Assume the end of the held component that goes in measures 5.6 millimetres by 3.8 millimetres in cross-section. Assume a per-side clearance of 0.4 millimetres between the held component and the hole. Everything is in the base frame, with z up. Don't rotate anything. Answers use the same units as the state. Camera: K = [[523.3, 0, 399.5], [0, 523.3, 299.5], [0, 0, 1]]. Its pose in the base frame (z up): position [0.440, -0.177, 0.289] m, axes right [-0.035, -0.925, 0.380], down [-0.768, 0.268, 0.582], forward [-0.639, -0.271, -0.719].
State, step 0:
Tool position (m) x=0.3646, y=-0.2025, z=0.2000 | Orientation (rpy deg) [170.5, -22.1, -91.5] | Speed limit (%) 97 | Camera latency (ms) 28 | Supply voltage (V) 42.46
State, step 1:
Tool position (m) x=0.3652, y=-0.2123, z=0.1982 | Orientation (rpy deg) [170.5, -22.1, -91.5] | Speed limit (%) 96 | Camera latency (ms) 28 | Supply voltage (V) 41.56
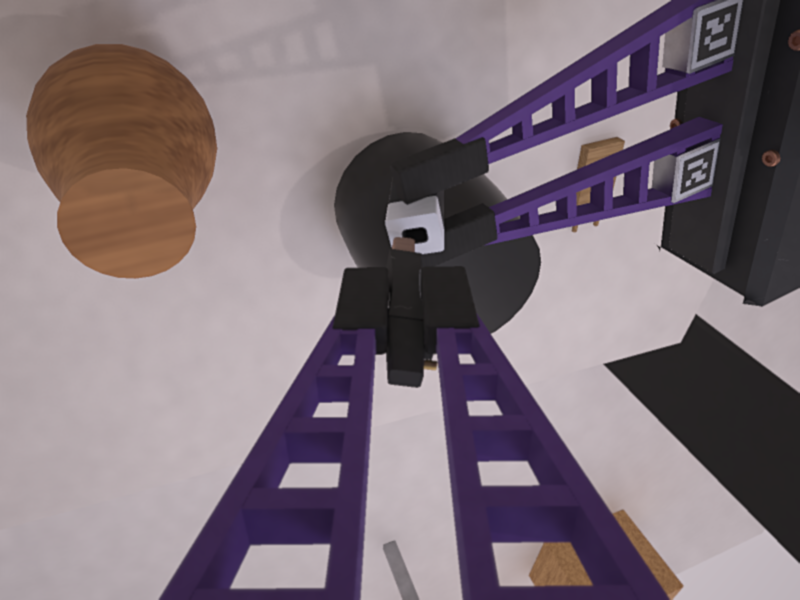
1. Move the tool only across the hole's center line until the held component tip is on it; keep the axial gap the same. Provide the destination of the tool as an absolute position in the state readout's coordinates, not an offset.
x=0.3656, y=-0.2150, z=0.1995
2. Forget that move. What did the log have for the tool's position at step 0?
x=0.3646, y=-0.2025, z=0.2000
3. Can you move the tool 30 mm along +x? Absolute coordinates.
x=0.3952, y=-0.2123, z=0.1982
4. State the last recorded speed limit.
96%
